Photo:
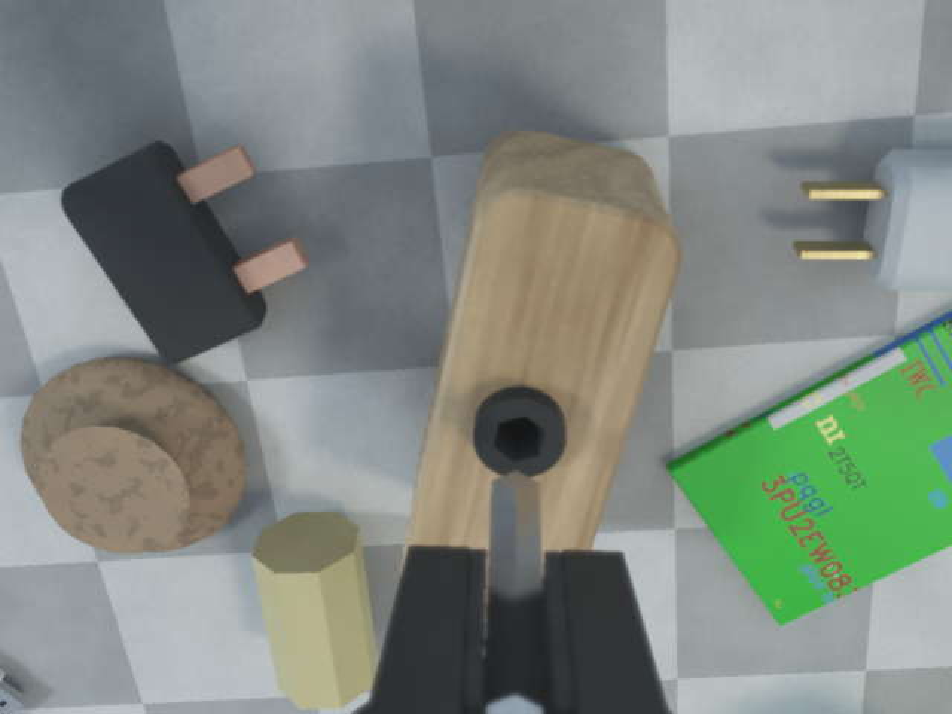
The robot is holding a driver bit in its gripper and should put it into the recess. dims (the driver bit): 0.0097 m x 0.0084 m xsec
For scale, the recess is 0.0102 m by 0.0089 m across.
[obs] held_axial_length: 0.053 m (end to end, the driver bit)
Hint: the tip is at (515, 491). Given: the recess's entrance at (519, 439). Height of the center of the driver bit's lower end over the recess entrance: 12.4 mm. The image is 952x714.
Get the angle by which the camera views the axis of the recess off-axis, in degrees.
31°
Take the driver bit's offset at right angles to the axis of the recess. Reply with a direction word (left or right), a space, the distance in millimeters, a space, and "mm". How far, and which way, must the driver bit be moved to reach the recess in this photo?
right 0.8 mm
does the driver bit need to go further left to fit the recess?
no
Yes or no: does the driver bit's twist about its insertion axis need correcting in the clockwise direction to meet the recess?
Yes
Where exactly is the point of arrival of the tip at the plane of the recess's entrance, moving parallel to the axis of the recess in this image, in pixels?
(515, 454)
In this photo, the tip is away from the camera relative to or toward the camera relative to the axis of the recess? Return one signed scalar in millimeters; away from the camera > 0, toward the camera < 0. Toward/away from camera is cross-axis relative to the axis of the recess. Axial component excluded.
3.3
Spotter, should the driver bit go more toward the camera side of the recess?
Yes
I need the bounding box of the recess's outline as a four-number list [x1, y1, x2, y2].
[494, 416, 545, 461]
